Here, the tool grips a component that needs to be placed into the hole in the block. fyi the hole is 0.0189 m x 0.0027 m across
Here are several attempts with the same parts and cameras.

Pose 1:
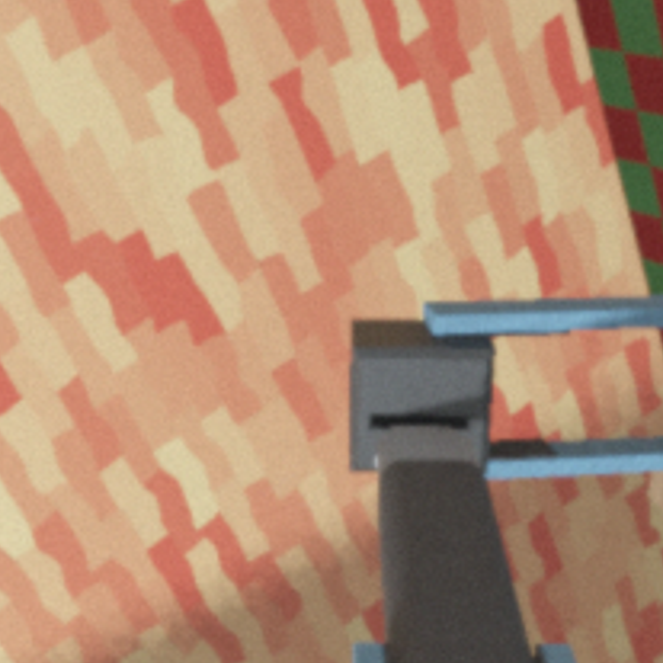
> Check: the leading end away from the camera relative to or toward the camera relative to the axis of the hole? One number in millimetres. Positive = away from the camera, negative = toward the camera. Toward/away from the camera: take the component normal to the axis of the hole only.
0.0

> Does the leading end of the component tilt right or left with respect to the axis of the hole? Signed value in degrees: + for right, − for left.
0

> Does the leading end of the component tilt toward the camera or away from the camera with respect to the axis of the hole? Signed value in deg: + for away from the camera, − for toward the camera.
0

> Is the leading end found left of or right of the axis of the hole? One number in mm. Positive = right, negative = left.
0.0

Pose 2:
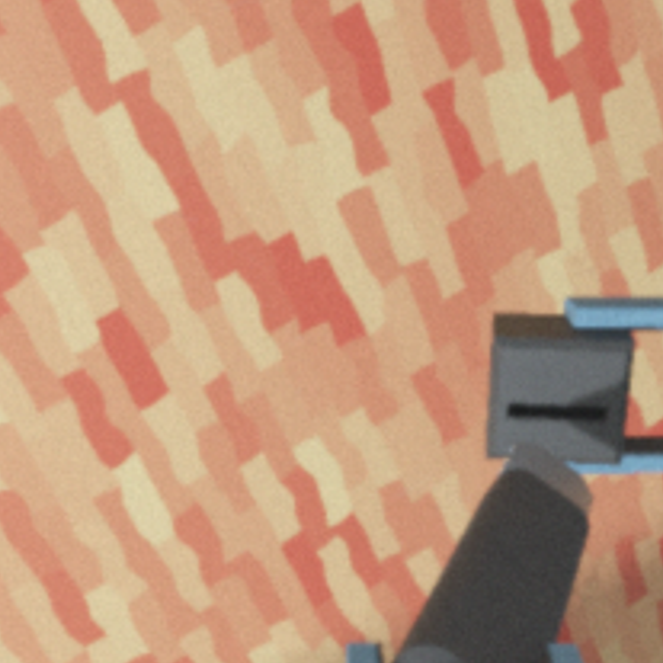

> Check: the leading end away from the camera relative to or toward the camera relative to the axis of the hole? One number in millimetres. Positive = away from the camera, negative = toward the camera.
5.4

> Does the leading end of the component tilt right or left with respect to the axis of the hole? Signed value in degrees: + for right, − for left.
9

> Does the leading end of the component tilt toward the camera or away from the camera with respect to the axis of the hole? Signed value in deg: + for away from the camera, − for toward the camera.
4

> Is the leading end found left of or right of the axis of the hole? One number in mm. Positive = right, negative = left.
-1.1

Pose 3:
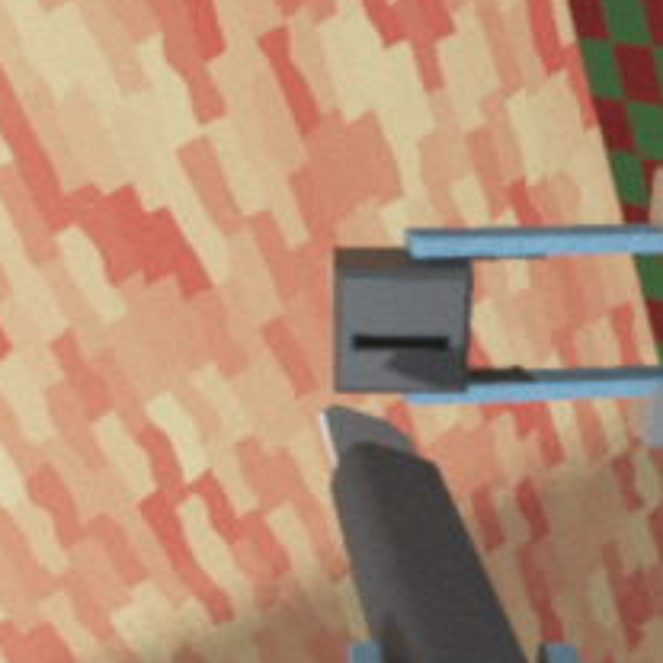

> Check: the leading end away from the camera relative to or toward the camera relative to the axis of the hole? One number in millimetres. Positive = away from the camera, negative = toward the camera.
7.4

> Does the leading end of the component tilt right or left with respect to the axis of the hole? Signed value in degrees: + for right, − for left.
-6

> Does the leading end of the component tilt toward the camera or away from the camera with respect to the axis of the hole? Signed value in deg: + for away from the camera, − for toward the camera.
-3

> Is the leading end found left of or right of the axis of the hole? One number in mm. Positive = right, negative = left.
-9.4

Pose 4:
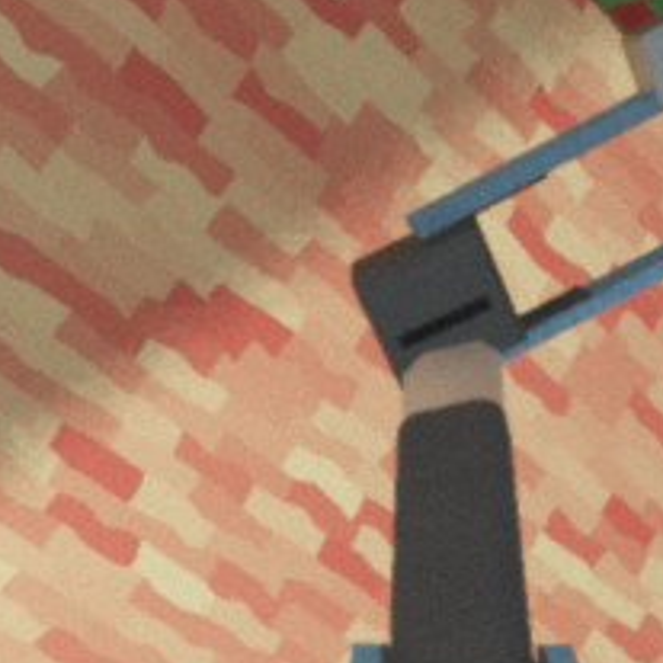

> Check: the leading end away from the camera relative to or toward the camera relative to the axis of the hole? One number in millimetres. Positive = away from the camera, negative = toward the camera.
-0.3

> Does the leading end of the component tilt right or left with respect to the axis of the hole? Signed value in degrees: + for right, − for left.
6

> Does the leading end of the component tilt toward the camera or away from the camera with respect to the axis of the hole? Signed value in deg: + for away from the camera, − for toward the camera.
-8

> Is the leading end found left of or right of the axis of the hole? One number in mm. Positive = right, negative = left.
0.0

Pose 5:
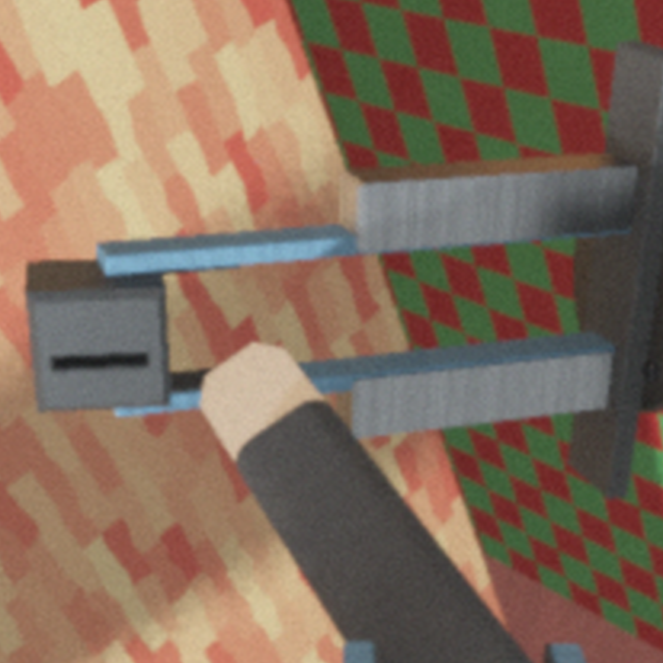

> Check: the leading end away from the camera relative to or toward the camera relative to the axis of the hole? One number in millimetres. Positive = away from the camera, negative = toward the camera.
-7.9

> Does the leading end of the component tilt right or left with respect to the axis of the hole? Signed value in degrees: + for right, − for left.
-10

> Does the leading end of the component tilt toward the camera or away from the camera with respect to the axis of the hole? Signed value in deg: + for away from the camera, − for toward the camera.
-6

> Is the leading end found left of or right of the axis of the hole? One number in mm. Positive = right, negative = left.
24.0

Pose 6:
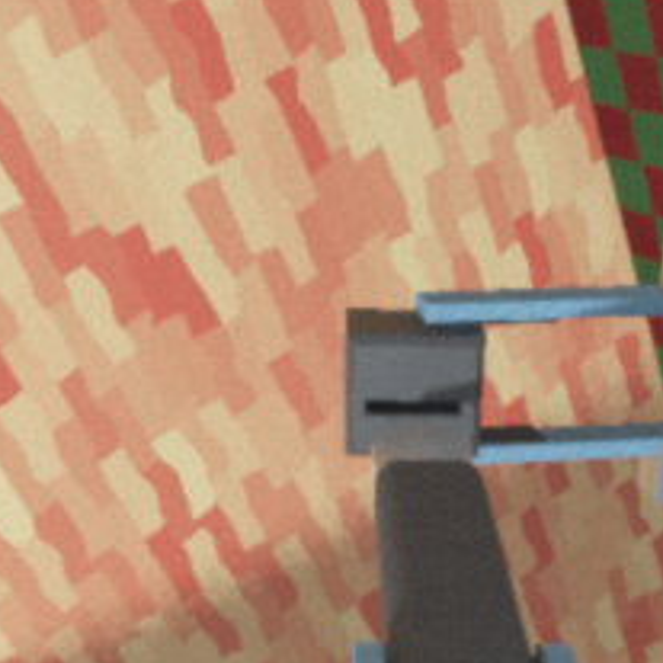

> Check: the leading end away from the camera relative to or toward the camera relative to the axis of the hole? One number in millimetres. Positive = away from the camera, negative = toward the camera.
0.0

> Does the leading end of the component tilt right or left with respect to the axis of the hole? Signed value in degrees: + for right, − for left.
0

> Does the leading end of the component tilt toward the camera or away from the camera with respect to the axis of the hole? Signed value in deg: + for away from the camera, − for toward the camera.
0

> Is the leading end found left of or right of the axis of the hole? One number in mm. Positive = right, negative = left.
0.0

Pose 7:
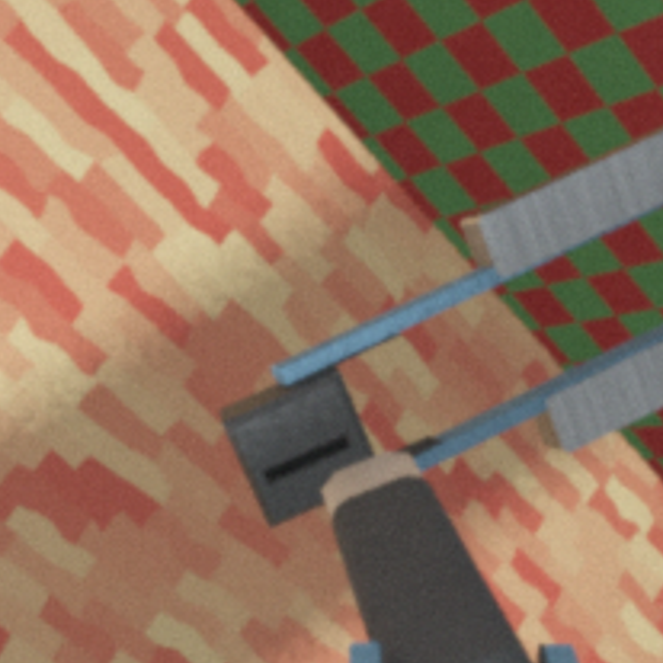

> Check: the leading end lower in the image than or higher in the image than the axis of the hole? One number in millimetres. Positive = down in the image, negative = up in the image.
-4.2

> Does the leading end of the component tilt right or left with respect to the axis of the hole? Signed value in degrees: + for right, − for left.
0

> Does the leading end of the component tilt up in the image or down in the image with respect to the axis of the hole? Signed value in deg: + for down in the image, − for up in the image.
-6

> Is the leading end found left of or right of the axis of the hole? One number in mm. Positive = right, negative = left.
8.1
